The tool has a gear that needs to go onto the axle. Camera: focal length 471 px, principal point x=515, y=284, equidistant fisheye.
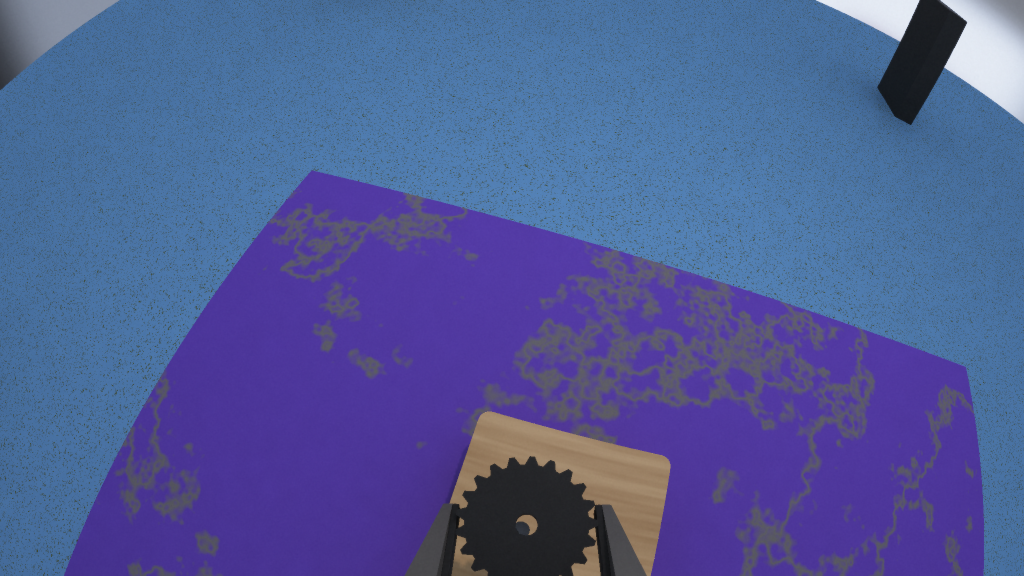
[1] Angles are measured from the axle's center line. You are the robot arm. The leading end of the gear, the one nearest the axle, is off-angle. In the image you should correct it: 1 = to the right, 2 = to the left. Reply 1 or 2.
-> 2

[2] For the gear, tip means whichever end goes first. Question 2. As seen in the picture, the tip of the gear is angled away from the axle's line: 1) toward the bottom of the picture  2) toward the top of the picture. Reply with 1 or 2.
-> 2

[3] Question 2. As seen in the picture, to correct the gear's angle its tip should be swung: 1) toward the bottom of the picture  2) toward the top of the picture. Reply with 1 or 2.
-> 1
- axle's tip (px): x=520, y=530
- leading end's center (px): x=526, y=525
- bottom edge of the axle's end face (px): x=520, y=538
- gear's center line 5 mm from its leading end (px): x=526, y=524
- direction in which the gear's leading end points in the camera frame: [0.02, 0.51, 0.86]

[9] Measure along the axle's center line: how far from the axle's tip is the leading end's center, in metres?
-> Unclear when looking along the axis: probably 0.0130 to 0.0300 m. A look from the side would settle it.
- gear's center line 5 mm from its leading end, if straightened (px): x=528, y=523
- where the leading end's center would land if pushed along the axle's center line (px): x=522, y=531
